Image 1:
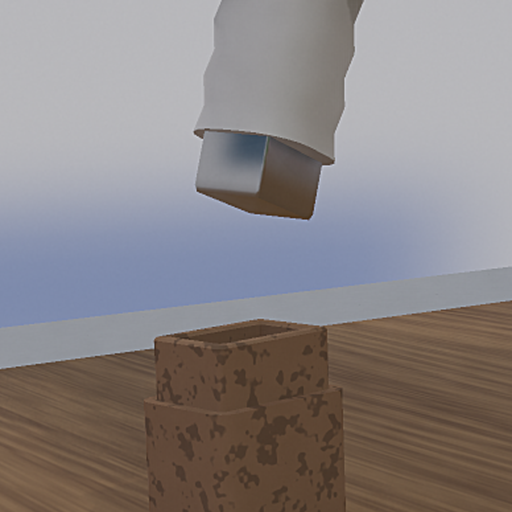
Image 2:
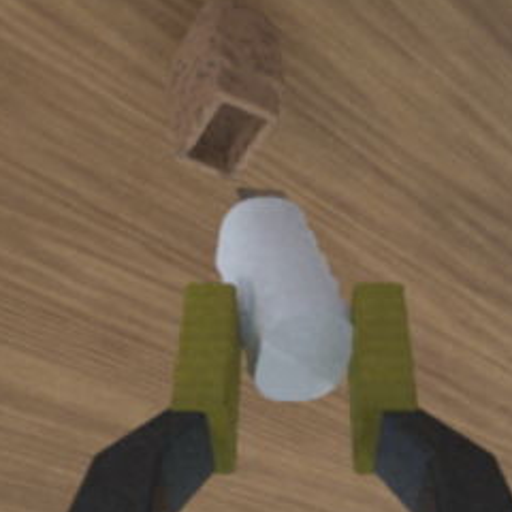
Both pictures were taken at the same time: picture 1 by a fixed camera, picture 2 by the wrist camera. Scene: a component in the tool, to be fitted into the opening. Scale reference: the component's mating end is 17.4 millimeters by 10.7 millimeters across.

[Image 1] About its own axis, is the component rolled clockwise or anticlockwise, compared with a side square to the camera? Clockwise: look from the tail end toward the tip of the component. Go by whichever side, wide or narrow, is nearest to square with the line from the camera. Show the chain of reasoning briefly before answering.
Across its tip, its midline runs from [223, 202] to [285, 209]
Square to the camera, that would run from [219, 199] to [288, 212]
So it's rolled about 30° clockwise
Answer: Clockwise
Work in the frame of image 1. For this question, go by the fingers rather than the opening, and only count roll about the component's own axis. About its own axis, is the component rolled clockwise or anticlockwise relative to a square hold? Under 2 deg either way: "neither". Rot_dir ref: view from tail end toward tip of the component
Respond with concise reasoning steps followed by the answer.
Across its tip, its midline runs from [223, 202] to [285, 209]
Square in the fingers, that would run from [221, 201] to [287, 210]
So it's rolled about 11° clockwise
Answer: Clockwise
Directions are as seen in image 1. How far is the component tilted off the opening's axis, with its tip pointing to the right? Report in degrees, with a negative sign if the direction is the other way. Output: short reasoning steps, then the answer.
Tip at [254, 206]
20 mm back along its center line: [278, 69]
If it were straight, that would be at [248, 64]
The difference has a component of 30.5 px to the right
At about 7.0 px/mm, that's 30.5 / 7.0 = 4.4 mm
Its tail end leans asin(4.4 / 20) = 13° that way, so its tip points to the left
Answer: -13
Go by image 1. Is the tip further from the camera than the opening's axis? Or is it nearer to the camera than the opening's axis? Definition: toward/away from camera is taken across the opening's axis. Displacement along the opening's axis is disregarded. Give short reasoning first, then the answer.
Image 1: tip at [254, 206], opening at [240, 331]
Image 2: tip at [253, 222], opening at [226, 140]
Let g be the gap along the axis, d the offset away from image 1's camera, and s the offset to the right in image 1
s ≈ 2.7 mm
In image 1 it looks 18.0 mm out along the axis: 0.99 g + 0.15 d = 18.0
In image 2 it looks 17.5 mm out along the axis: 0.65 g - 0.72 d - 0.23 s = 17.5
Solving: g = 19.3 mm, d = -7.7 mm
Answer: Nearer
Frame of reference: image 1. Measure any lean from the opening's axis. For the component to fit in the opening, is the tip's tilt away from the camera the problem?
No
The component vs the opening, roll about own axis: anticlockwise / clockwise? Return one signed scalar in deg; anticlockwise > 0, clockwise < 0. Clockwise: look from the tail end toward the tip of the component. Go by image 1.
18
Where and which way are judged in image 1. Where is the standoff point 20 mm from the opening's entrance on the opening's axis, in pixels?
[235, 199]
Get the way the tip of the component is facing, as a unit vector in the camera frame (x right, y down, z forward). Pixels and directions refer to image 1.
[-0.18, 0.98, -0.02]
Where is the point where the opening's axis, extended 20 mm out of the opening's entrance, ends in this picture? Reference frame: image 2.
[229, 204]
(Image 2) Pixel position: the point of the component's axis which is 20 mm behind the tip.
[273, 275]
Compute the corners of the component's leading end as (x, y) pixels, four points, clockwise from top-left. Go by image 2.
[235, 187], [282, 189], [269, 254], [225, 253]
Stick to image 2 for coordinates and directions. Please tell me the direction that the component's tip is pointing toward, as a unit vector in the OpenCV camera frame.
[-0.24, -0.60, 0.76]
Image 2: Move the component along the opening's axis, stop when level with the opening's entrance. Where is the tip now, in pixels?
[248, 161]
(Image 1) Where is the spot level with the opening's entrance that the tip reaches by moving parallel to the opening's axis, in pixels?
[259, 339]
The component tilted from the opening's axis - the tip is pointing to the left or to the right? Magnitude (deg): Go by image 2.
Left, 9 deg
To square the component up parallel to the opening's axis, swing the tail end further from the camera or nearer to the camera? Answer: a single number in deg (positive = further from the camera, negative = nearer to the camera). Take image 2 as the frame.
14
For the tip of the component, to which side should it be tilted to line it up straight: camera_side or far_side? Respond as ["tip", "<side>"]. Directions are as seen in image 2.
["tip", "camera_side"]
